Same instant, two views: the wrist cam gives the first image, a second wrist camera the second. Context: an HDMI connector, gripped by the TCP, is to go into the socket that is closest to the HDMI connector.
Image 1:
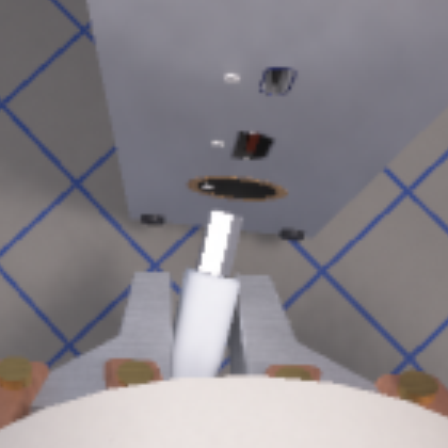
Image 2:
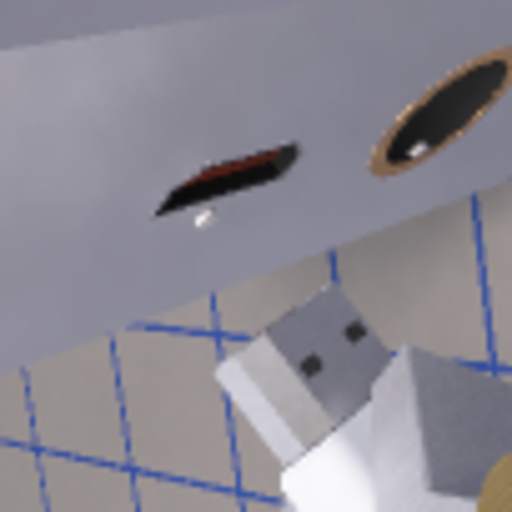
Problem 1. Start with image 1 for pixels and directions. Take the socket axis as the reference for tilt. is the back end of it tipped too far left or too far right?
left
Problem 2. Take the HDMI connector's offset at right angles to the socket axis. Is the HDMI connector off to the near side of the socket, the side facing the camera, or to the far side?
near
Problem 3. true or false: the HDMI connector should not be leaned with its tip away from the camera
false
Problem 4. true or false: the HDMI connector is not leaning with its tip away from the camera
true
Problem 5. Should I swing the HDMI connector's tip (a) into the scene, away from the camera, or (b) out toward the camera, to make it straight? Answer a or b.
a
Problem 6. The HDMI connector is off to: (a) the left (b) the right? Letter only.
a
